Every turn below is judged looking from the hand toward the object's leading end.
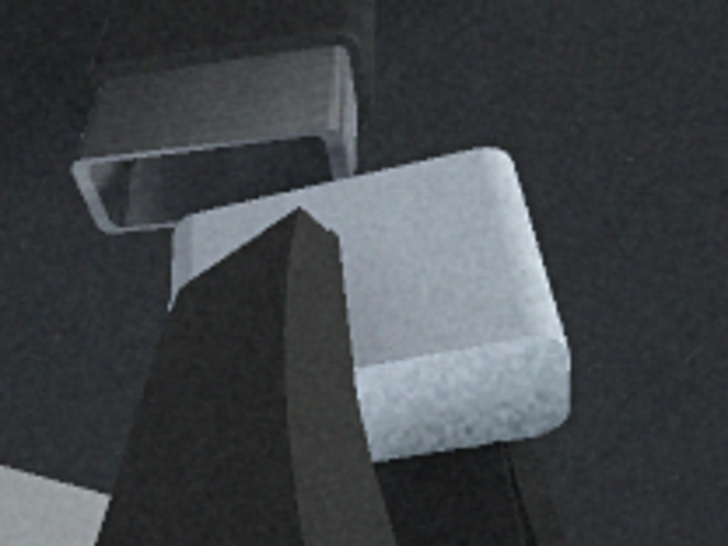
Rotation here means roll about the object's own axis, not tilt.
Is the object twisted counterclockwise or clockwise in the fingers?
clockwise
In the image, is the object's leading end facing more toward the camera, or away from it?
away
